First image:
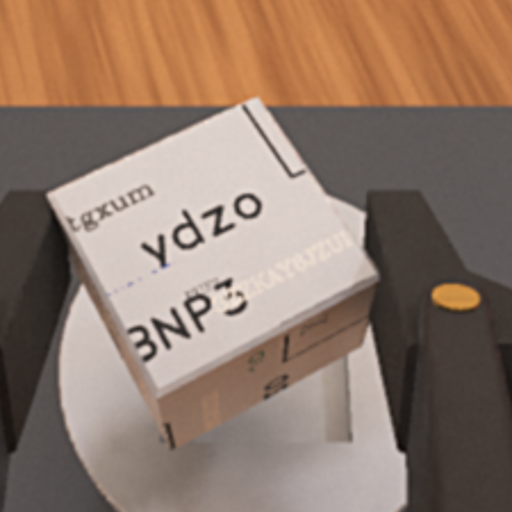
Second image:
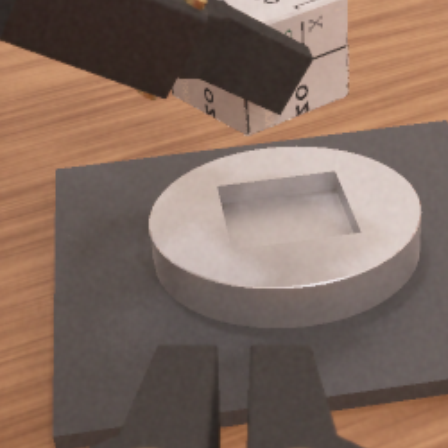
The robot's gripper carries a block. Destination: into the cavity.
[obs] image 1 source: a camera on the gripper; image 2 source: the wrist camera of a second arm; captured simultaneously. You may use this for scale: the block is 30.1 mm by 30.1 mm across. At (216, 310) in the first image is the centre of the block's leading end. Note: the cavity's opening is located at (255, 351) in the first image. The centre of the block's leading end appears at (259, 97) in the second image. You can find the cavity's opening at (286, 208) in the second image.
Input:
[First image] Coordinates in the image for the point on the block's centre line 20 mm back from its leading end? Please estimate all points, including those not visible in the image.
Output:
(212, 247)
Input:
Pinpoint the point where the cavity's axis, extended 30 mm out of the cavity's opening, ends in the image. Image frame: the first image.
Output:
(257, 277)
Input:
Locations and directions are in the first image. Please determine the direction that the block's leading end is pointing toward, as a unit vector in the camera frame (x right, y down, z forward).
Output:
[0.00, 0.46, 0.89]
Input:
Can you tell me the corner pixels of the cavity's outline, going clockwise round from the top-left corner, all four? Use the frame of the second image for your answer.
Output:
(217, 186), (335, 171), (361, 232), (232, 249)
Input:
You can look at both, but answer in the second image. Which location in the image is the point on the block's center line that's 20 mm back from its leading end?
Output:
(253, 13)
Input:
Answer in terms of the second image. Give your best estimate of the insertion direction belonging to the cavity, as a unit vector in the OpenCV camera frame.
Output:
[0.06, 0.76, 0.65]
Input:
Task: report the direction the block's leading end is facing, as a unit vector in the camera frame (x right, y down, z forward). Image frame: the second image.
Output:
[0.06, 0.76, 0.65]
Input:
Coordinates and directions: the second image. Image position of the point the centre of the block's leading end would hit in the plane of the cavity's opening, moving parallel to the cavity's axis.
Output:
(266, 199)
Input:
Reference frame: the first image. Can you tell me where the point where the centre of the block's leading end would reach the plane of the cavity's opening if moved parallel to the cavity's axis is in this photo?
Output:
(221, 374)
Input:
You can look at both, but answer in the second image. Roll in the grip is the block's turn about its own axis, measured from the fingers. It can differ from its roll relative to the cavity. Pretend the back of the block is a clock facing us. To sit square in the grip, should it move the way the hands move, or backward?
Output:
It should move the way the hands move, 29°.
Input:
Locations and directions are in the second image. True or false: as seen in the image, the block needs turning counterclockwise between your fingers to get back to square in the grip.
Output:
False
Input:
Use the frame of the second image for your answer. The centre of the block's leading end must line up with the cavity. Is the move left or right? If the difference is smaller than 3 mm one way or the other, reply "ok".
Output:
Right
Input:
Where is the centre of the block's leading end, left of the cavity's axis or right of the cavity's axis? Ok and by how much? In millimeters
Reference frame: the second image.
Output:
Left, 4.8 mm
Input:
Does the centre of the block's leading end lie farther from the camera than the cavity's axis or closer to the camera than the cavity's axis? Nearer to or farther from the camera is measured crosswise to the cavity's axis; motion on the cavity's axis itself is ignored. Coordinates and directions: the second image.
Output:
Farther
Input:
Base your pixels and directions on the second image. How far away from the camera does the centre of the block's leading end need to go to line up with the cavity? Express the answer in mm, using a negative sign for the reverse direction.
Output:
-5.3
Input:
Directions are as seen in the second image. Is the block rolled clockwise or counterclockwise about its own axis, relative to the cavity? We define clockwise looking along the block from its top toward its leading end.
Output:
Counterclockwise
